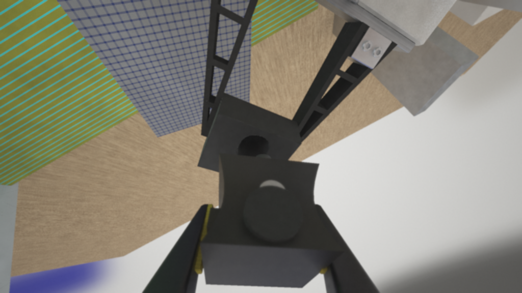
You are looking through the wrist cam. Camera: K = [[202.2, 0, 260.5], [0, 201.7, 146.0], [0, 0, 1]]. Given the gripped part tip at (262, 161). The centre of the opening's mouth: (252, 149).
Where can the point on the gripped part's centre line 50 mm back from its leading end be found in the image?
(262, 245)
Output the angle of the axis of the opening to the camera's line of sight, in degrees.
44 deg
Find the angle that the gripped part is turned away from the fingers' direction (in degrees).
0 deg
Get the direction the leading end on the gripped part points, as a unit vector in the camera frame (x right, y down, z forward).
[0.00, -0.68, 0.73]
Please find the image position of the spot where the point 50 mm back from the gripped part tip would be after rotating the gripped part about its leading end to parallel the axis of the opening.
(262, 245)
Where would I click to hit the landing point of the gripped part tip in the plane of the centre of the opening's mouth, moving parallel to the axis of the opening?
(262, 150)
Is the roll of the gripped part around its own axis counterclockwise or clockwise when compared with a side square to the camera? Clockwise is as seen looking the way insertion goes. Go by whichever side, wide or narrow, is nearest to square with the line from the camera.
clockwise
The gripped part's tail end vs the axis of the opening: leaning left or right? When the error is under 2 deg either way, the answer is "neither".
neither
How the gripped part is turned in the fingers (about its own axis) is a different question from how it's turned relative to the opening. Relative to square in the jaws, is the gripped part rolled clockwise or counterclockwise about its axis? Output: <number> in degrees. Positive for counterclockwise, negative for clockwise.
-9
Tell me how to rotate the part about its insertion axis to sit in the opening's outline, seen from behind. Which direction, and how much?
Clockwise, 17 degrees
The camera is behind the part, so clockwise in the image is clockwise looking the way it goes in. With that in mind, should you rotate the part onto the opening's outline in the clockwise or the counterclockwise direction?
Rotate it in the clockwise direction.
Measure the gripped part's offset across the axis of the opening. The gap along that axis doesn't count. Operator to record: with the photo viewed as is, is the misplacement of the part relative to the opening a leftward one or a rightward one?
Rightward
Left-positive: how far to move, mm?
6 mm
